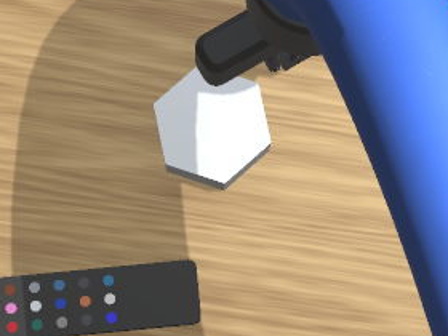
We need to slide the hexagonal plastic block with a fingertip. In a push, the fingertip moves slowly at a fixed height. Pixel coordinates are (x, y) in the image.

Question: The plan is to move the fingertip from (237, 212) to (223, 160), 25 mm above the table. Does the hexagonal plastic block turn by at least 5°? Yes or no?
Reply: No
